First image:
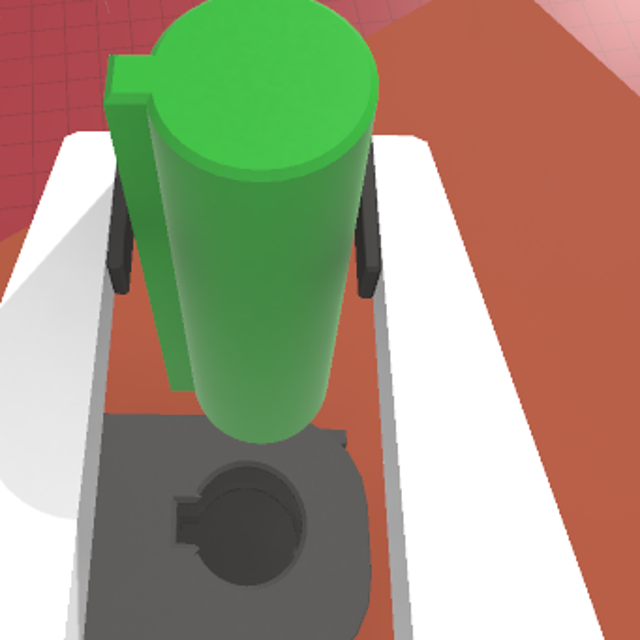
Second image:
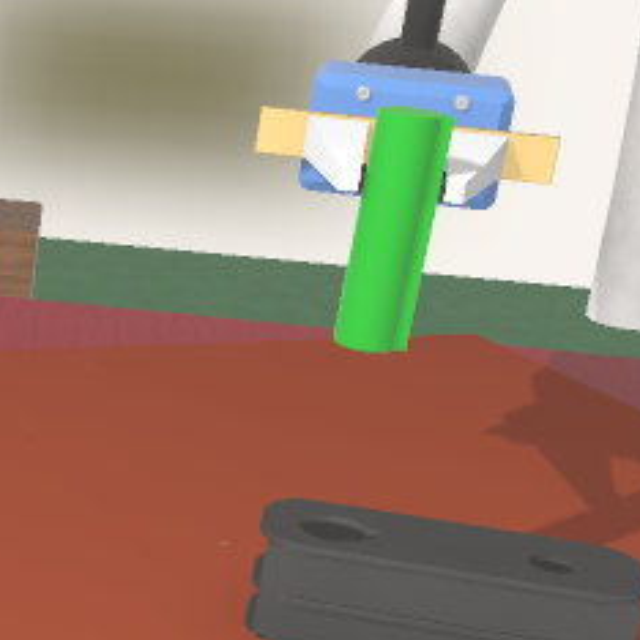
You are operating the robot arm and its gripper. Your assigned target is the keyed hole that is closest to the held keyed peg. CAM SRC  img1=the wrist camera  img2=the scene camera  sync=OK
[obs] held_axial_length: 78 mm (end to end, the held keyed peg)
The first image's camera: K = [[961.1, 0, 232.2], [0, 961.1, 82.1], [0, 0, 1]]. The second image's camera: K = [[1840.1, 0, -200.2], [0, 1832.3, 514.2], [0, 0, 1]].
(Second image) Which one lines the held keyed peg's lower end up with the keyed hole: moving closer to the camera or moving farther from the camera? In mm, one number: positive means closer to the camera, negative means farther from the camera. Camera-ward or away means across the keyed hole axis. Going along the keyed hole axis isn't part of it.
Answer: -8.1
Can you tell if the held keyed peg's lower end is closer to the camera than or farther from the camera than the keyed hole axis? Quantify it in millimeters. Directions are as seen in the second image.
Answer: closer, 8.1 mm
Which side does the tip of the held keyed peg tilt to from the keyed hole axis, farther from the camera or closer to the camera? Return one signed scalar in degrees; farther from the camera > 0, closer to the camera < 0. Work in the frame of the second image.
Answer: 0.6
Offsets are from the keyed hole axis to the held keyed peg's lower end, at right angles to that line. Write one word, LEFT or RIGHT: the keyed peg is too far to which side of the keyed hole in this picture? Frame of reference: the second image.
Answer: LEFT
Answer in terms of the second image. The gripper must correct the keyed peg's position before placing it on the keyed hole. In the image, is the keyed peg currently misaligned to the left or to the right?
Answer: To the left
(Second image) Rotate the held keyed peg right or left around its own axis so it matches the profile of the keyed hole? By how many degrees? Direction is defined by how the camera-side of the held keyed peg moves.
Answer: 0.0°
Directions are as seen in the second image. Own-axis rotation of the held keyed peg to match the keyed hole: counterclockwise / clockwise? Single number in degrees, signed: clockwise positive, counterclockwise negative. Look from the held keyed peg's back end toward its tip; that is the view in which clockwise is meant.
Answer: 0.0
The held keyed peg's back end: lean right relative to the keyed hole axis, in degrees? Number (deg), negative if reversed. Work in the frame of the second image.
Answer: 1.2
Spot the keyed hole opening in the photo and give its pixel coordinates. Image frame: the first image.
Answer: (246, 523)
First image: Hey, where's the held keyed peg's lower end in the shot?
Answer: (260, 376)
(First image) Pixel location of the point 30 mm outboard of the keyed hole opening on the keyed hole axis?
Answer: (248, 490)
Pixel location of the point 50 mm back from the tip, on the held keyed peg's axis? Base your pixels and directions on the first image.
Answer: (260, 224)
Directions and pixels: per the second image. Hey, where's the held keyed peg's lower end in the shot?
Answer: (364, 344)
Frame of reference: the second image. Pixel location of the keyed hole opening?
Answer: (334, 528)
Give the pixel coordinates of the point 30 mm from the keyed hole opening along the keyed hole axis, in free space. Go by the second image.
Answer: (348, 449)
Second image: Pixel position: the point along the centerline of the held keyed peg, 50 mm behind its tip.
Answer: (393, 197)
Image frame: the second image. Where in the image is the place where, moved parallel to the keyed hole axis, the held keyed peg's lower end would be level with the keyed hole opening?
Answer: (329, 535)
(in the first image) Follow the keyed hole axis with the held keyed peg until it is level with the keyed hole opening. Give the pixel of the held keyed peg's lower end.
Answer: (253, 482)
